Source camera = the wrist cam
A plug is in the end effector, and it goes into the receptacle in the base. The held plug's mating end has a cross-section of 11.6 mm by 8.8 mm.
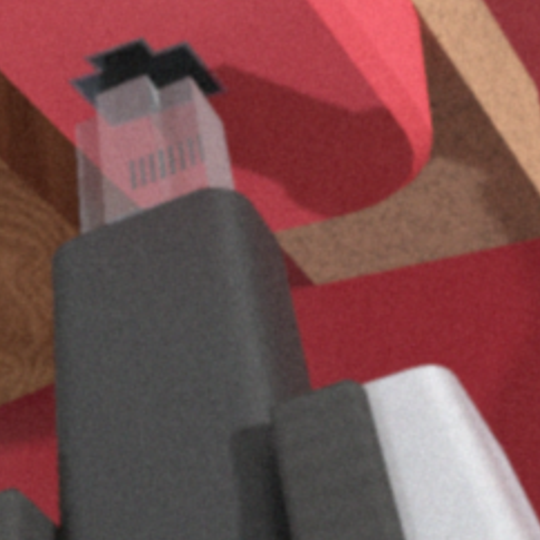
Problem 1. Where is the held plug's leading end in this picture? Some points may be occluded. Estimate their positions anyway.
[148, 121]
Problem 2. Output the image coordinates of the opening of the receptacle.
[147, 85]
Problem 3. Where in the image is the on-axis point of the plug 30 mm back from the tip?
[185, 417]
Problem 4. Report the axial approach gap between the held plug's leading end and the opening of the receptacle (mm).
4.7 mm
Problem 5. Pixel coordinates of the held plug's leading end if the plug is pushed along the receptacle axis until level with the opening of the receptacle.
[151, 81]
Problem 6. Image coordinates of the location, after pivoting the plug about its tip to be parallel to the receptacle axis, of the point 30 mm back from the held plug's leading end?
[123, 444]
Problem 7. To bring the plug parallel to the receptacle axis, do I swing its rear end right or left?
Left
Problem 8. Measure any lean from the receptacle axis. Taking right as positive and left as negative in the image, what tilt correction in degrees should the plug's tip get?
8°
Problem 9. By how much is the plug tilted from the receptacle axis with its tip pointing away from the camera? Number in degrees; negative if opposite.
8
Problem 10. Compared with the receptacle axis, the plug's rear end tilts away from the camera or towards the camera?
Towards
